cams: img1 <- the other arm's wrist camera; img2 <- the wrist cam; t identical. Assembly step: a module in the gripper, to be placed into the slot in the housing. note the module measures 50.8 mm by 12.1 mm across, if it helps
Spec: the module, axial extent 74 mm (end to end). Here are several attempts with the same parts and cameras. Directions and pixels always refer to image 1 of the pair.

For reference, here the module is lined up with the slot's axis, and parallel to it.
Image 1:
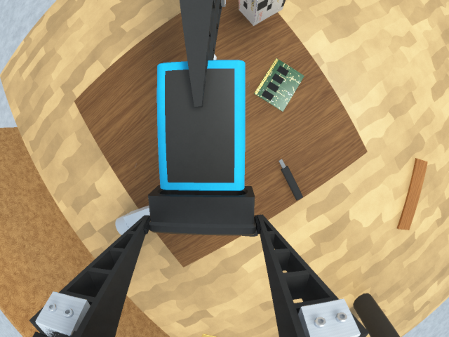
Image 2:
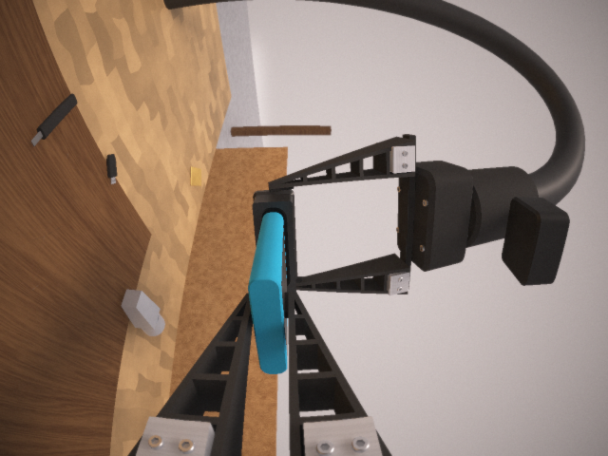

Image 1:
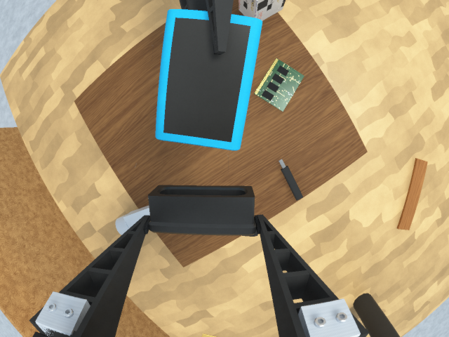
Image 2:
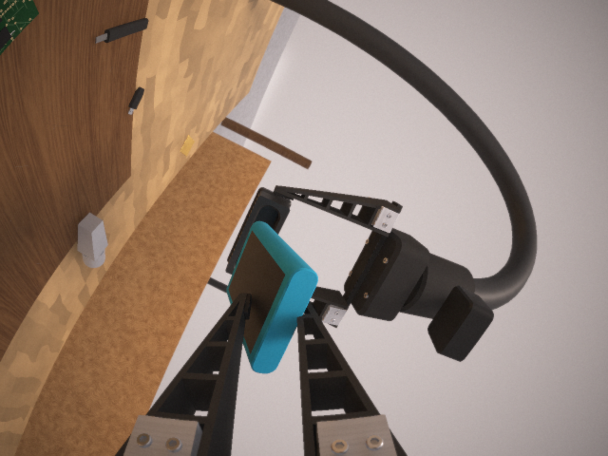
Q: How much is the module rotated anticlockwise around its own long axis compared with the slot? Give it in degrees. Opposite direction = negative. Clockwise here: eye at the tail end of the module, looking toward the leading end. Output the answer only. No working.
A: +1
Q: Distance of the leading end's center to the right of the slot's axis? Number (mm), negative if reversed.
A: -2
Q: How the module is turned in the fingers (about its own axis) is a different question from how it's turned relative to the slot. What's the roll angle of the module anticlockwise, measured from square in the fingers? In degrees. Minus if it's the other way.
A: -27
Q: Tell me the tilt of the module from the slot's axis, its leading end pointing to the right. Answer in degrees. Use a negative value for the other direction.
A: -7
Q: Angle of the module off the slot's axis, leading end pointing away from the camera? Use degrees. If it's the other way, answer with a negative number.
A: +15
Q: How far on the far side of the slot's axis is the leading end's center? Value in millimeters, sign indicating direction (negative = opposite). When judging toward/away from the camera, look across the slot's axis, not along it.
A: +3
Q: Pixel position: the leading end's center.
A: (197, 142)
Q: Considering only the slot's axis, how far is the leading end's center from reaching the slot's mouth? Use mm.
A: 29 mm

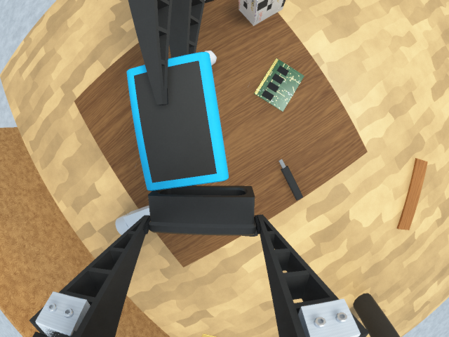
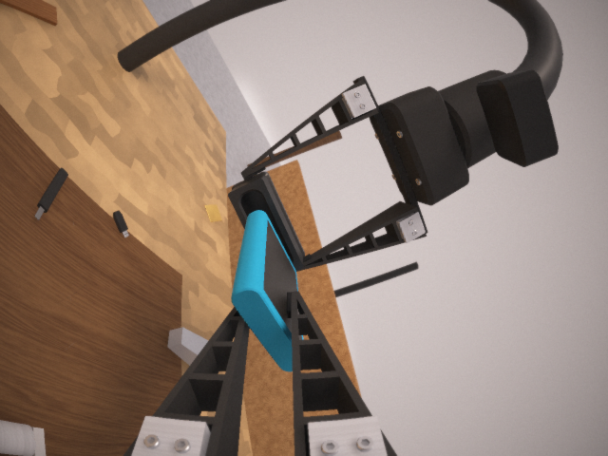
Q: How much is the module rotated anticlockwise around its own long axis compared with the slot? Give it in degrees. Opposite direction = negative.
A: 0
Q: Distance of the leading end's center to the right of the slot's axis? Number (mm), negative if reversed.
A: -9
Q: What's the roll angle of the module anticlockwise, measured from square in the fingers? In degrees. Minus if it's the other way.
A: +21
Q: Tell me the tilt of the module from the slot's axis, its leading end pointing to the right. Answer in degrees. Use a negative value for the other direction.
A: +9
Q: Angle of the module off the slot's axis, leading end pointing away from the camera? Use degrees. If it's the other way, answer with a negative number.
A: -2
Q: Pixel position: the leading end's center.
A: (187, 183)
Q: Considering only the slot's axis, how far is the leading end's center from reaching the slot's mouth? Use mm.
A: 4 mm

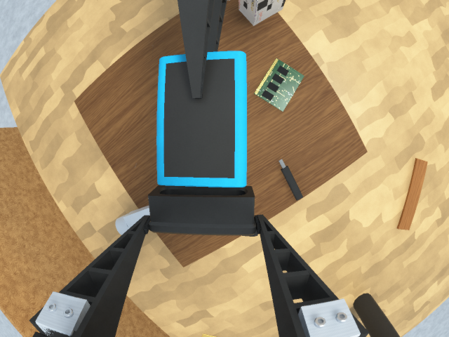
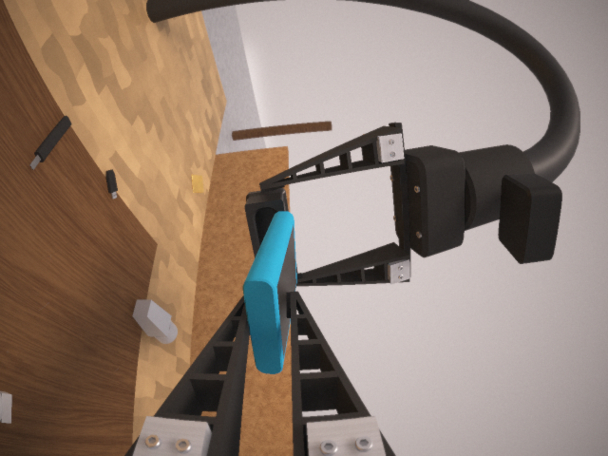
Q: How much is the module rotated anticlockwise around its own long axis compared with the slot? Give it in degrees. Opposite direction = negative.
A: -5
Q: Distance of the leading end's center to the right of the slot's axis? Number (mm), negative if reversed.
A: -1
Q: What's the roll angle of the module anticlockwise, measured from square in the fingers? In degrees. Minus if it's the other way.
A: 0
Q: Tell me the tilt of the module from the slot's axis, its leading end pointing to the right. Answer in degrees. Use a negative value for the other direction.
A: -1
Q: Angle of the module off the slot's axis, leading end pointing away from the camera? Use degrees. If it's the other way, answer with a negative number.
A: -7
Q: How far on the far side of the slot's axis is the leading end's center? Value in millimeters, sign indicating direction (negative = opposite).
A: -9
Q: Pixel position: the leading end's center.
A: (200, 185)
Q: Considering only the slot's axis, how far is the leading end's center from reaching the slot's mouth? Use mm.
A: 6 mm

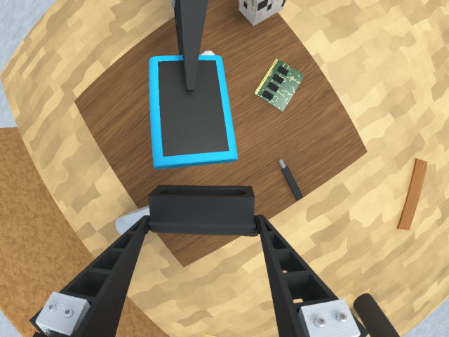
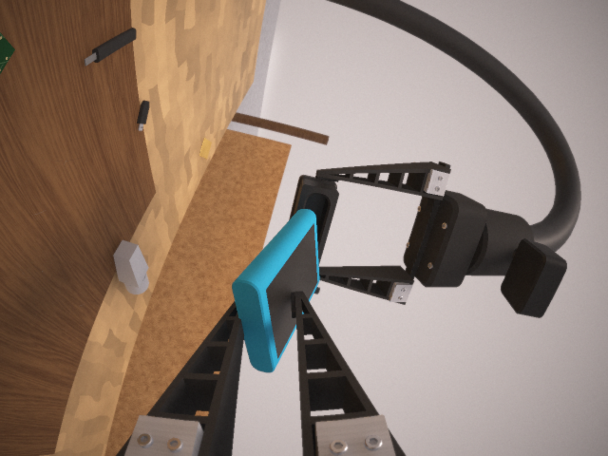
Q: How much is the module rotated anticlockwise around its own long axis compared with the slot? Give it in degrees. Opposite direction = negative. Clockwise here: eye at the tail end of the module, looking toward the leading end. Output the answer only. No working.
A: +17
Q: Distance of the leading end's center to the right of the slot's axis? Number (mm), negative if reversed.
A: -3
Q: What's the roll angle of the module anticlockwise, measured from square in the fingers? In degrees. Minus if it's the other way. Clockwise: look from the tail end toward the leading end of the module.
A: +3
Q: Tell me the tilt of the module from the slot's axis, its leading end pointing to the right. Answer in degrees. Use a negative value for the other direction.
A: +6
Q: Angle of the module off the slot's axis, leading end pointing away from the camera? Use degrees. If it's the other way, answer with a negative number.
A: -20
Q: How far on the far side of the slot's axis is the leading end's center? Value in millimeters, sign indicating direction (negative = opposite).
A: +1
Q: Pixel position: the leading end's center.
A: (196, 164)
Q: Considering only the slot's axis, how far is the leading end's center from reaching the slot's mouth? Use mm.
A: 16 mm
